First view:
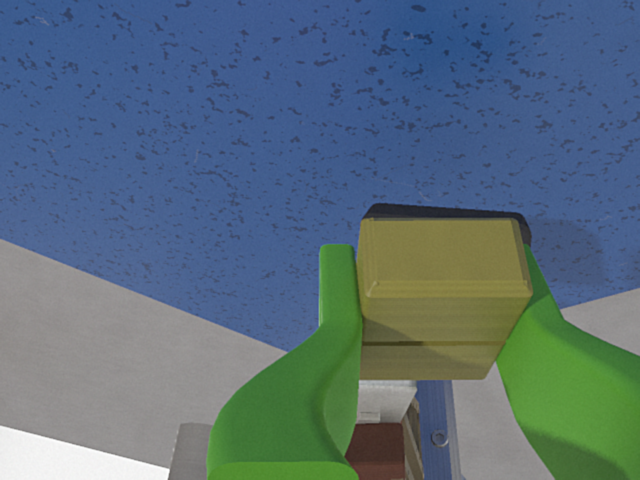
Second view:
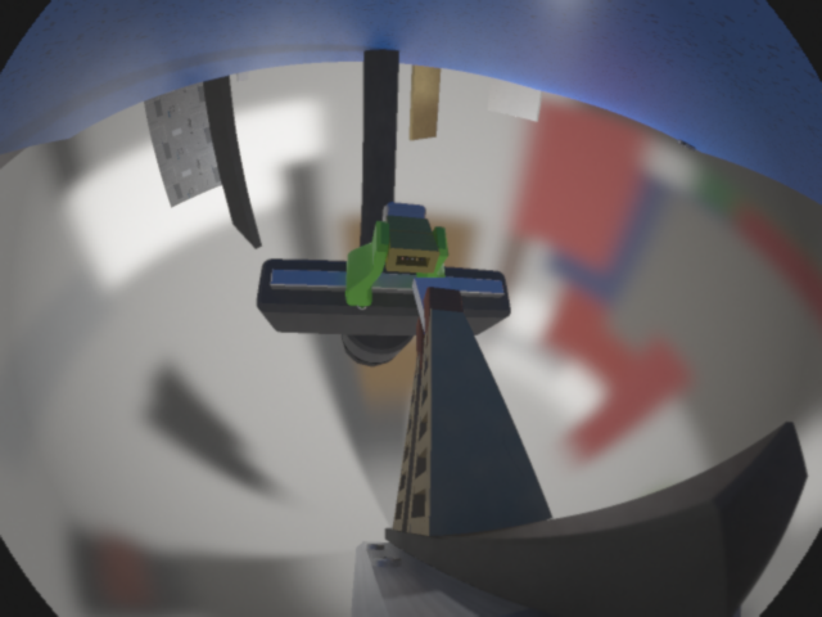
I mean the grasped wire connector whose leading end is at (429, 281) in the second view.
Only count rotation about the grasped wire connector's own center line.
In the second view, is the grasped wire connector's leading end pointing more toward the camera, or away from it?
Away
